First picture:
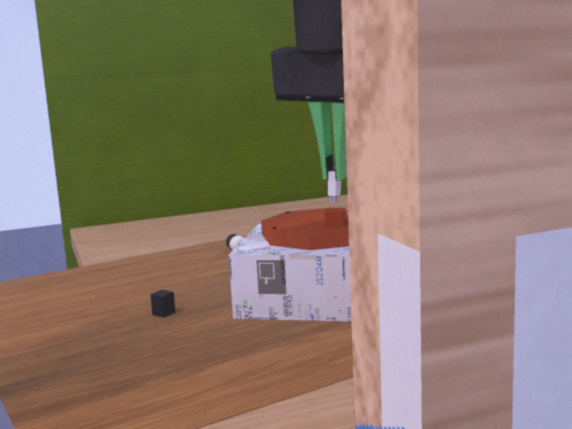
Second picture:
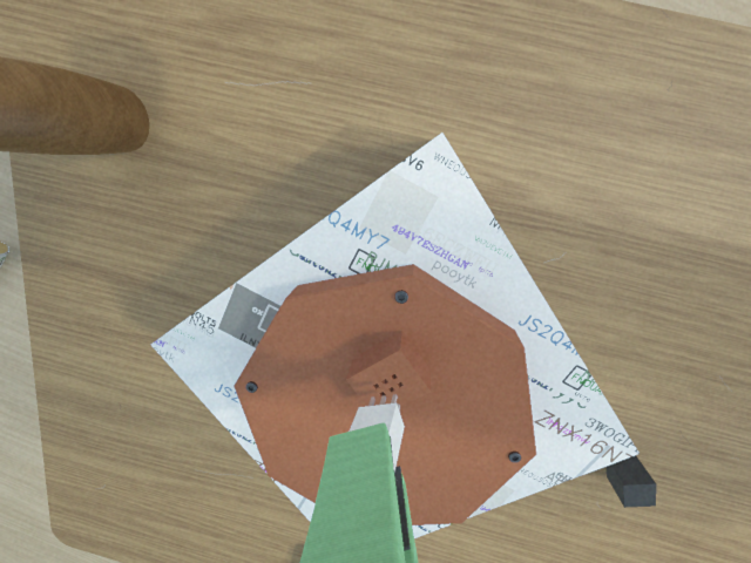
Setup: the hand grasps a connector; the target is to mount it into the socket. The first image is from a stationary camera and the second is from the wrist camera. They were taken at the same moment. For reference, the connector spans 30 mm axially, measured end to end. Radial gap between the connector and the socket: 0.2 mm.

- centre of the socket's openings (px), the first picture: [334, 210]
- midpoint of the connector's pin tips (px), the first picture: [333, 202]
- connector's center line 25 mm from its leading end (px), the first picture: [334, 176]
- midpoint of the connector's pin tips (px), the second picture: [385, 402]
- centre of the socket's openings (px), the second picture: [388, 385]
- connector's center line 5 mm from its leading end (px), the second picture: [382, 412]
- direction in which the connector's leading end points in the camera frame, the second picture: [0.23, -0.32, 0.92]
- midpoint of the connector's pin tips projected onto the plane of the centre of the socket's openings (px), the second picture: [387, 387]
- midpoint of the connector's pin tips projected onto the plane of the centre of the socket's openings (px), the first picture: [334, 209]

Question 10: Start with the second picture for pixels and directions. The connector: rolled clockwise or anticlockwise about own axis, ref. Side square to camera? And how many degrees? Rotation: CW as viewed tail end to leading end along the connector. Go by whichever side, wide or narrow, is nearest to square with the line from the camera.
anticlockwise, 30 deg

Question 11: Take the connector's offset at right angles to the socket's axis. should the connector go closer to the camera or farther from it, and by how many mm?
closer to the camera, 1 mm

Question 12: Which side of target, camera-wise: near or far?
Far.

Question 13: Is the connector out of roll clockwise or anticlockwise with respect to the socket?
clockwise

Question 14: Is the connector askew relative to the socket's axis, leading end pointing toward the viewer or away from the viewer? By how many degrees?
toward, 1 deg

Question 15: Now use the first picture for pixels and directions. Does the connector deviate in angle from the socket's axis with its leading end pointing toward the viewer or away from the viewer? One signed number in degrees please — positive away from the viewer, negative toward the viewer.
-4

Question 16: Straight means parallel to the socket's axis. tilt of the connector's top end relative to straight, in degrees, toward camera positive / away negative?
-4°
